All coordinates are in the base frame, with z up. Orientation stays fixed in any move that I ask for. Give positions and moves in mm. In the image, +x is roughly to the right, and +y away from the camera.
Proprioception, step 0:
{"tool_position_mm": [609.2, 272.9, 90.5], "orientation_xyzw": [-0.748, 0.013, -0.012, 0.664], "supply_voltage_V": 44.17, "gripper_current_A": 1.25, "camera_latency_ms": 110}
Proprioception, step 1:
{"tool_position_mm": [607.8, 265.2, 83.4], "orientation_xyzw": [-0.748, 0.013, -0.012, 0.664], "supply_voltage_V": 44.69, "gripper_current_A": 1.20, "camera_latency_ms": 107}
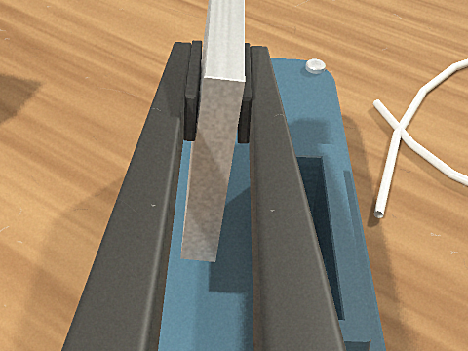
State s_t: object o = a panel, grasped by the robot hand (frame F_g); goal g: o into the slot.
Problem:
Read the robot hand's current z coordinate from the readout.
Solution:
83.4 mm

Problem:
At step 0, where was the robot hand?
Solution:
[609.2, 272.9, 90.5]

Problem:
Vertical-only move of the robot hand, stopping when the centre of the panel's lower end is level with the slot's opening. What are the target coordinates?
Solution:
[607.8, 265.2, 81.6]
